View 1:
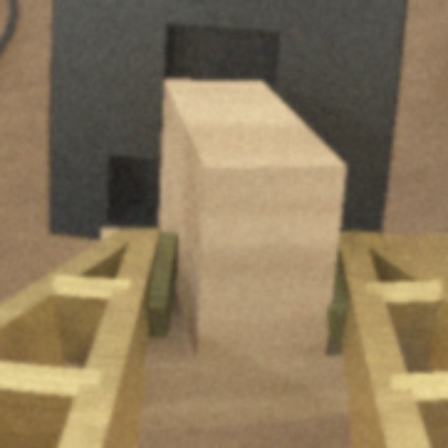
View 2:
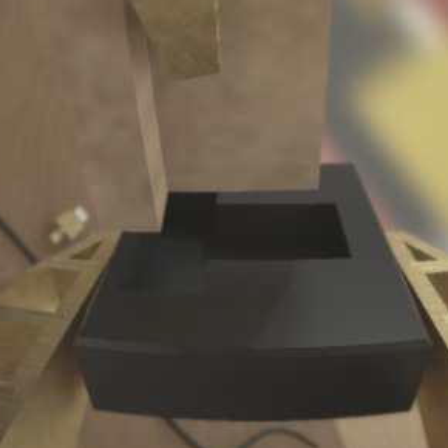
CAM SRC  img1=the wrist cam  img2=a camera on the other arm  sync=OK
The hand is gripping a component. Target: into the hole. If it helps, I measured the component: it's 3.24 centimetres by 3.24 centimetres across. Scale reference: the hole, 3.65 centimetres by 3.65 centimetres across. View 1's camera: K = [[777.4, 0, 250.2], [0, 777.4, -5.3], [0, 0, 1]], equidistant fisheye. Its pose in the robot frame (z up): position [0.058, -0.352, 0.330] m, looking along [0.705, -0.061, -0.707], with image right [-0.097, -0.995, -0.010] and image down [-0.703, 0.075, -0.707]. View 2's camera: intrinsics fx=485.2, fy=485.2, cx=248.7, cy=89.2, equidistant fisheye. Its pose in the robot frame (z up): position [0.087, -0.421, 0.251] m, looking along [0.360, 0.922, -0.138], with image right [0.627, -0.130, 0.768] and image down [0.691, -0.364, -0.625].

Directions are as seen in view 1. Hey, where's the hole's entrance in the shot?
[216, 134]
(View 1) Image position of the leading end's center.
[208, 184]
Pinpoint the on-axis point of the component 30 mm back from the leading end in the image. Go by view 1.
[250, 272]
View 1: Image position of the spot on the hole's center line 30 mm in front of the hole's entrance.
[200, 195]
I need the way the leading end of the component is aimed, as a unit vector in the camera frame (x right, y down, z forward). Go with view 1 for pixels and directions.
[-0.21, -0.12, 0.97]
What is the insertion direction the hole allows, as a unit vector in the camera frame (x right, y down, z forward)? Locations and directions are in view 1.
[0.03, -0.09, 1.00]
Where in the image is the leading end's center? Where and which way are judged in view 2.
[216, 162]
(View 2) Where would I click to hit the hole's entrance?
[242, 229]
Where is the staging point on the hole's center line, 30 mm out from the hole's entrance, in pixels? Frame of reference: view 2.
[241, 65]
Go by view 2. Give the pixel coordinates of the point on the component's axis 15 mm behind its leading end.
[211, 84]
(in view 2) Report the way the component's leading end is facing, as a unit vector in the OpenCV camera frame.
[0.02, 0.87, 0.50]
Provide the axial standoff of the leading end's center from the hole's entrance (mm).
13.3 mm
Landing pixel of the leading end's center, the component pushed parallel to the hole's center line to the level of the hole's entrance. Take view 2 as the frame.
[218, 229]
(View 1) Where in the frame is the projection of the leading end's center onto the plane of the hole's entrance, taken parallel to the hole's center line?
[214, 158]
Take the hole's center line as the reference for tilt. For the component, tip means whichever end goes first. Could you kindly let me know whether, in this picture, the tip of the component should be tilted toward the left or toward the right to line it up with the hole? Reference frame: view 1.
The tip should be tilted toward the right.
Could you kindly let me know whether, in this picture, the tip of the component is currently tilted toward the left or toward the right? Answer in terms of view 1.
The tip is tilted toward the left.
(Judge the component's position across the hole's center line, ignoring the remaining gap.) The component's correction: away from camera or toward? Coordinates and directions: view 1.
Toward the camera.
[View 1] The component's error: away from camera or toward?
Away from the camera.
